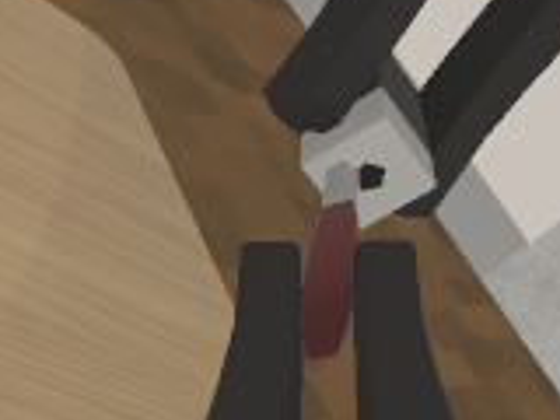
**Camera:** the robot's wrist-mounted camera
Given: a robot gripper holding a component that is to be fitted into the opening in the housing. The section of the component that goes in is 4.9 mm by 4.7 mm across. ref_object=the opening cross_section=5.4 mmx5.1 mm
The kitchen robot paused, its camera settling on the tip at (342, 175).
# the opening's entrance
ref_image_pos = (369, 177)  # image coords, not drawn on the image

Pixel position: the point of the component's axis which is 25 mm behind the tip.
(333, 249)

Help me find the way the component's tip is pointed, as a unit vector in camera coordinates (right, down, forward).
[0.10, -0.49, 0.87]

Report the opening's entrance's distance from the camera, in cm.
22.8 cm

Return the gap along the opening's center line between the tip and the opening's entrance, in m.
0.0119

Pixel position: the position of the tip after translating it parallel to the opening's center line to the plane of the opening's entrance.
(339, 135)

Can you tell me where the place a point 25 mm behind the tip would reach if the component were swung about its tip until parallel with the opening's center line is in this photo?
(350, 273)

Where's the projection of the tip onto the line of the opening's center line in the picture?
(373, 218)

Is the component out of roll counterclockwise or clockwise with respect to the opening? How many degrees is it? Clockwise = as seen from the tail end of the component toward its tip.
Hard to tell from this view: somewhere between 23 degrees clockwise and 8 degrees counterclockwise. A closer look or another angle would help.

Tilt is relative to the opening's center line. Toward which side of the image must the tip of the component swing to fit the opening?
Left

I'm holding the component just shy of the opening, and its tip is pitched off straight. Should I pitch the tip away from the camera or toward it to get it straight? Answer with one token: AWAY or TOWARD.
TOWARD

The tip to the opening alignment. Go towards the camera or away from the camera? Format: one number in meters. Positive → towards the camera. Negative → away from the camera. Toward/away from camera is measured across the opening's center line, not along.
-0.0080
